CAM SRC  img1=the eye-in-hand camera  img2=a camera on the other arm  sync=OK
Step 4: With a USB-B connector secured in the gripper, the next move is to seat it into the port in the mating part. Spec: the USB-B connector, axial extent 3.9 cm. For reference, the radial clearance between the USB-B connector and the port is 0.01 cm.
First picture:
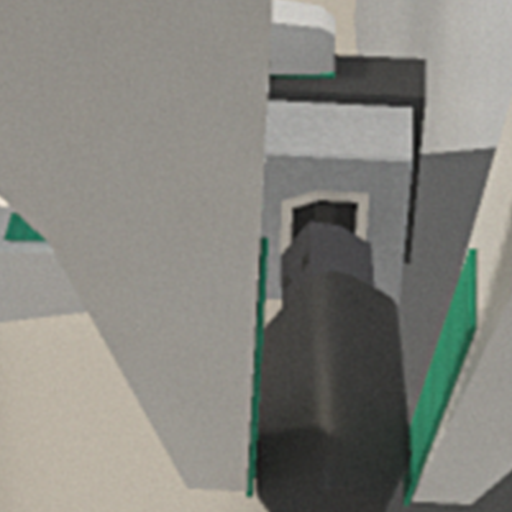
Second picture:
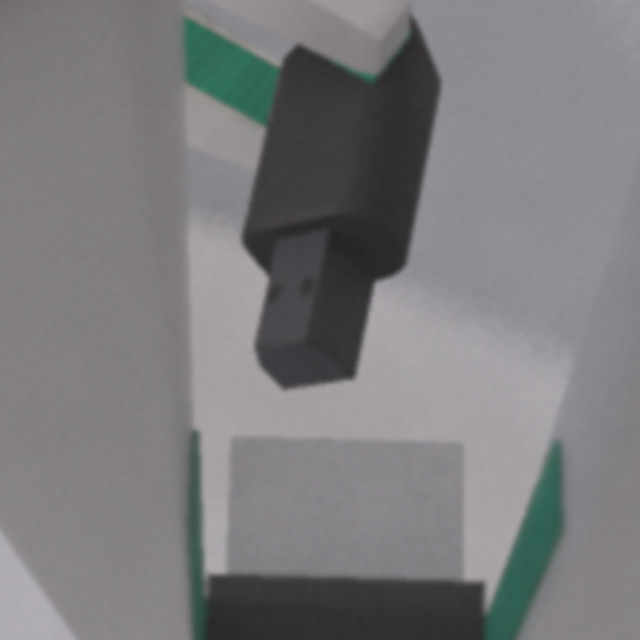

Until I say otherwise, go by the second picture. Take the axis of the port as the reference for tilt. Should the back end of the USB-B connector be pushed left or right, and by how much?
Left, 9°

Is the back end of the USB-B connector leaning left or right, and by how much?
Right, 9°

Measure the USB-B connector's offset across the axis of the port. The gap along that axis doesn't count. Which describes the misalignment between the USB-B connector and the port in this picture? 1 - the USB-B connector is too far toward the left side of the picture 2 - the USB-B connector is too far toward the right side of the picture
1

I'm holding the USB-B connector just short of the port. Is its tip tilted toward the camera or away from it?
Toward the camera.
